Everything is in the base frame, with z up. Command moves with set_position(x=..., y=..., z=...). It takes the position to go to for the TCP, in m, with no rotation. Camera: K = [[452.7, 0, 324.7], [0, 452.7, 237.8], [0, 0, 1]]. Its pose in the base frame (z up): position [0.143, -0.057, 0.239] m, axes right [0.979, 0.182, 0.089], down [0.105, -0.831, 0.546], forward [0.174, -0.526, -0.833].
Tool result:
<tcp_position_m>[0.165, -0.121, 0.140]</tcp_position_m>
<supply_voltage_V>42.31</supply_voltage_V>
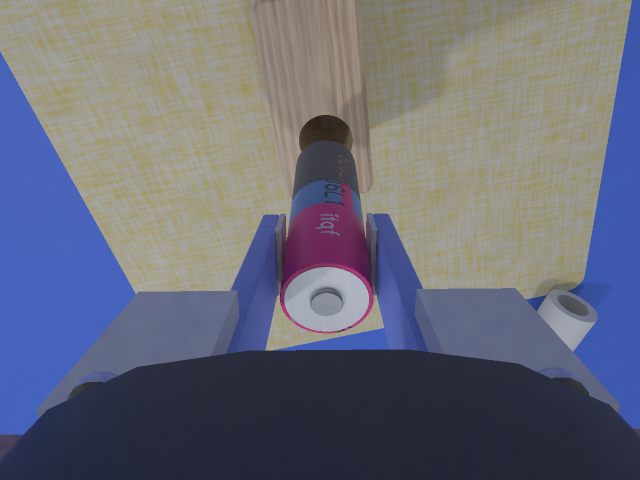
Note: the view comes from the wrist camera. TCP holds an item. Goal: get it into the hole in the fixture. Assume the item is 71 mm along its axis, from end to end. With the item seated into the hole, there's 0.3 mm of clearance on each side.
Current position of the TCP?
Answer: [0.165, -0.121, 0.140]
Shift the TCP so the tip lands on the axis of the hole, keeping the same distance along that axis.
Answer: set_position(x=0.165, y=-0.121, z=0.140)
